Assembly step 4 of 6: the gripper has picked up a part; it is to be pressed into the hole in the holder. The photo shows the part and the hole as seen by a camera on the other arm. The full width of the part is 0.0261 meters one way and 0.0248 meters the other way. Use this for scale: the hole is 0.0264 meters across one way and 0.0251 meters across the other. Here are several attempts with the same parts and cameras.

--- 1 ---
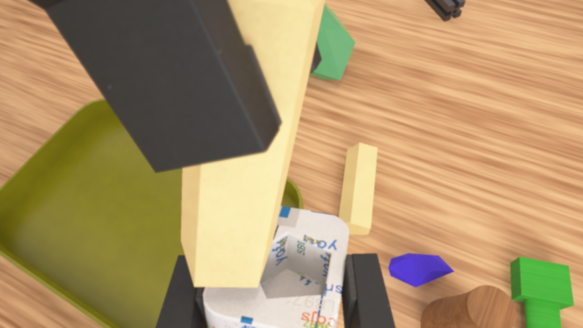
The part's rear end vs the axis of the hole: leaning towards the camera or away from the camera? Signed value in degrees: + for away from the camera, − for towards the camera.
-2

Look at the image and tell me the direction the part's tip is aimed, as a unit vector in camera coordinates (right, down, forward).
[-0.18, 0.80, 0.57]

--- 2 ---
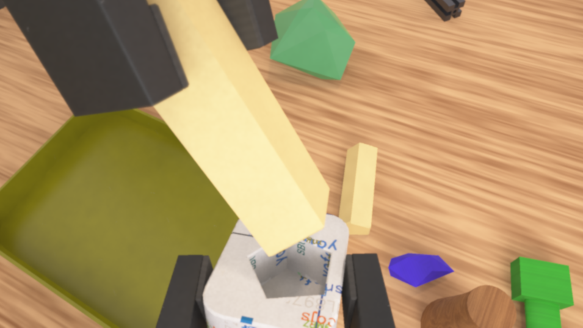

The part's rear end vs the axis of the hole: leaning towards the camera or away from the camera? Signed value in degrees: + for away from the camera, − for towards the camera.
+5

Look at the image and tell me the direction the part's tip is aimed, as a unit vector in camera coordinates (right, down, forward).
[0.48, 0.77, 0.42]

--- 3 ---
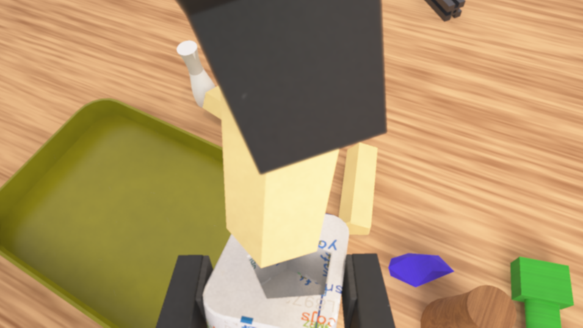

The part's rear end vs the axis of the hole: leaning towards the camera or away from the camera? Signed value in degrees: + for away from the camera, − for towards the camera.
-8

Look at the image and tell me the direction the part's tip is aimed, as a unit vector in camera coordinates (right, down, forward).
[-0.09, 0.73, 0.67]

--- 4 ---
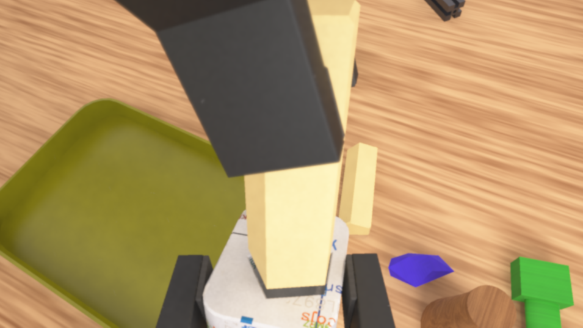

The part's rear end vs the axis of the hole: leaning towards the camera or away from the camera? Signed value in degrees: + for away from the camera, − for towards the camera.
0

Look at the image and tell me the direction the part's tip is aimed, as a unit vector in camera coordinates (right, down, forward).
[-0.03, 0.83, 0.56]

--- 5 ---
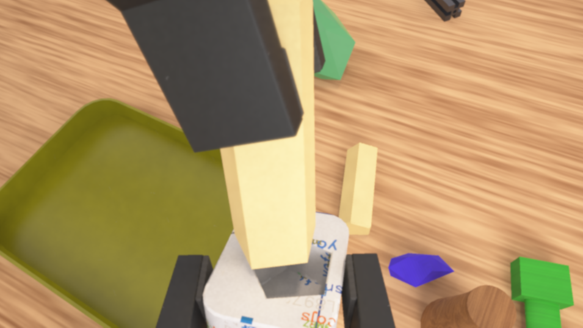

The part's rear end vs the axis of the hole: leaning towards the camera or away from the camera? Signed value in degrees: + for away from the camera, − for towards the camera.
+1

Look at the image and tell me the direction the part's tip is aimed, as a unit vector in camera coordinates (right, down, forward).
[0.04, 0.84, 0.55]

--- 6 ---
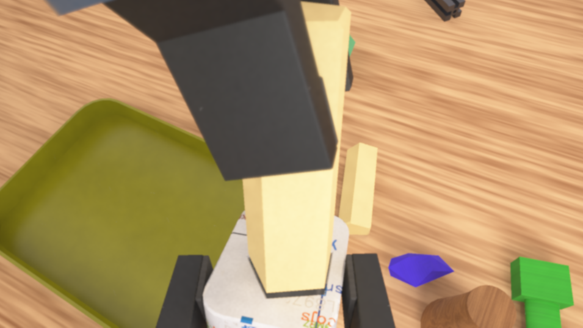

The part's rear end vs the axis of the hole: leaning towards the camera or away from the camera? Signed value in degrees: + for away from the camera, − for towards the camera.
+2

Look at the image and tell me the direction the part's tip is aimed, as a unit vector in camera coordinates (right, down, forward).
[-0.01, 0.84, 0.54]

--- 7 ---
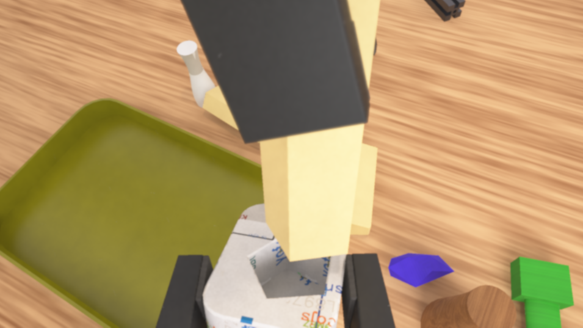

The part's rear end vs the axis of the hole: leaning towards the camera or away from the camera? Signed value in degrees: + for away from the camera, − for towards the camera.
-5

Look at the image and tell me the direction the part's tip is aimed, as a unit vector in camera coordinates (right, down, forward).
[0.00, 0.78, 0.63]

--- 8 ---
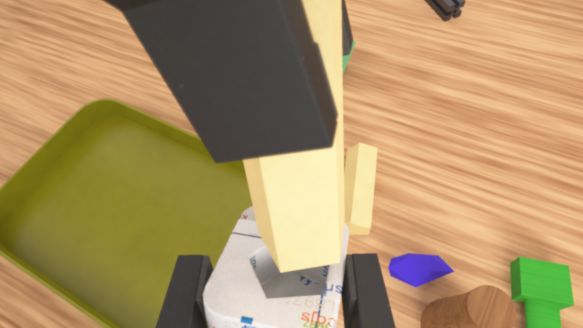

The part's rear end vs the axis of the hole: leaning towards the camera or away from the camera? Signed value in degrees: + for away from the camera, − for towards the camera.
-4

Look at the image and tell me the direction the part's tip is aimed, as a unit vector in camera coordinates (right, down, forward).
[0.09, 0.78, 0.62]
